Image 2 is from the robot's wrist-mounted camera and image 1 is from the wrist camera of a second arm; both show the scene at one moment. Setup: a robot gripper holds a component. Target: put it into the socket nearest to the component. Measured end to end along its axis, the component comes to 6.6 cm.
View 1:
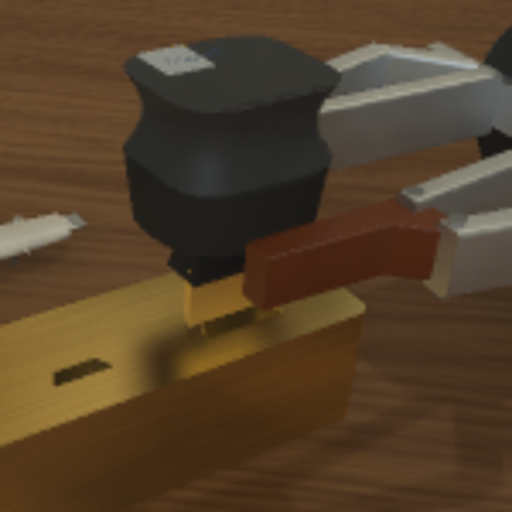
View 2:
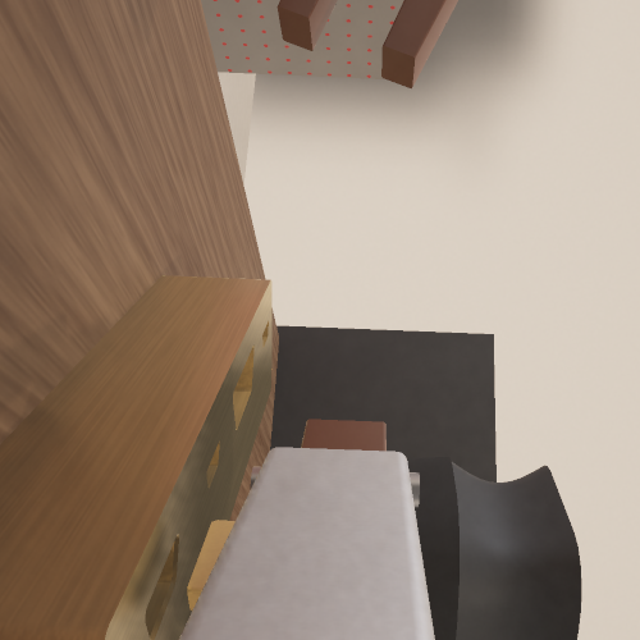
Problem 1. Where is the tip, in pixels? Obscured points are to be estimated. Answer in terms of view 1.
(218, 308)
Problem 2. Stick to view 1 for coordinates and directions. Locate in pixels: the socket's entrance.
(237, 316)
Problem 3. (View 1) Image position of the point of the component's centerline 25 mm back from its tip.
(223, 226)
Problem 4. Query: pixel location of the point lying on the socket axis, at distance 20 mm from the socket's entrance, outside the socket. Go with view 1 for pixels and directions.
(242, 254)
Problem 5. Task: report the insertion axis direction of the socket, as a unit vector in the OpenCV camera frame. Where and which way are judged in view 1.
[-0.03, 0.79, 0.61]
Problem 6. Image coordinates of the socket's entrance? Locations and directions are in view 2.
(164, 590)
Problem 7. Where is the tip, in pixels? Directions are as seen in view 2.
(200, 568)
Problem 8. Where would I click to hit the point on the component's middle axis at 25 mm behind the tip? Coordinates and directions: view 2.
(332, 577)
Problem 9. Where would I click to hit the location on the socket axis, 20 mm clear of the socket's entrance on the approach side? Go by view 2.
(274, 594)
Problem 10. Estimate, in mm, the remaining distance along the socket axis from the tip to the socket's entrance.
5.2 mm
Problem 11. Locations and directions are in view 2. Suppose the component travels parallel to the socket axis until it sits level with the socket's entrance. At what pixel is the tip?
(172, 567)
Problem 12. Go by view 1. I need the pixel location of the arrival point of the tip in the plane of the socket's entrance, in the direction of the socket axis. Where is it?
(217, 323)
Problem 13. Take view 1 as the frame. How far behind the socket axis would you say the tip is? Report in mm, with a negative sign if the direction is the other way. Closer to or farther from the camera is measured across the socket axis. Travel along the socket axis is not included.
-4.3
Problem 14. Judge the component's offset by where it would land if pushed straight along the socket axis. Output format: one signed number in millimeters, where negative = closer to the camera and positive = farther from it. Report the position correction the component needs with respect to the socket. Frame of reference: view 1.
4.3
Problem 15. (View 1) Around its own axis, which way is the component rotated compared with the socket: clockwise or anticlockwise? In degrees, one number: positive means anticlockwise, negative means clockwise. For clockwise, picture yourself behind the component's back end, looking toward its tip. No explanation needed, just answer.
0
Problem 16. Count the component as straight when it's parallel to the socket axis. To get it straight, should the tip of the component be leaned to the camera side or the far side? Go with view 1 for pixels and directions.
Lean it 2° to the far side.
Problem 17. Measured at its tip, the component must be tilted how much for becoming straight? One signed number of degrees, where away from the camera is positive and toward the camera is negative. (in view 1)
+2°
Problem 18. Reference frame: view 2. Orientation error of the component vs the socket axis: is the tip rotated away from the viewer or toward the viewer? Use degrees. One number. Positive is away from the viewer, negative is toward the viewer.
-1
